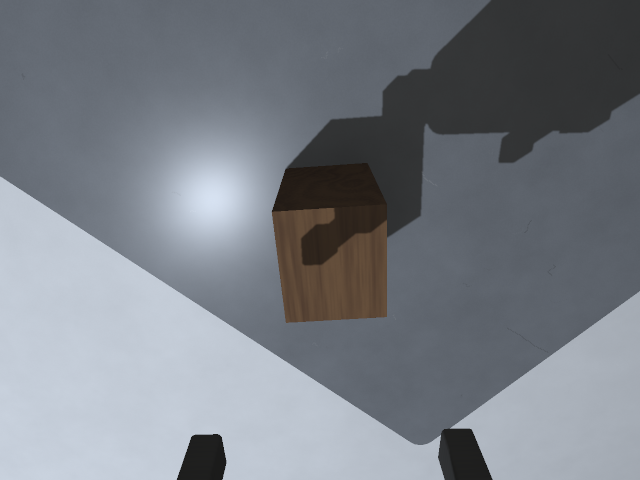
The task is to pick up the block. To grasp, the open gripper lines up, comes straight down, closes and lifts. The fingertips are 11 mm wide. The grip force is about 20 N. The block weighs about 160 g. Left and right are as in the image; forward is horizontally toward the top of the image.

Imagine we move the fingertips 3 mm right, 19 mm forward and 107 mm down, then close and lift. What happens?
It's held firmly, and lifts cleanly.

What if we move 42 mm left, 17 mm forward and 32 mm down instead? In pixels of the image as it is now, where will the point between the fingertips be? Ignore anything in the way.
(217, 336)

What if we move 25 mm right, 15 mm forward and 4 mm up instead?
(419, 422)
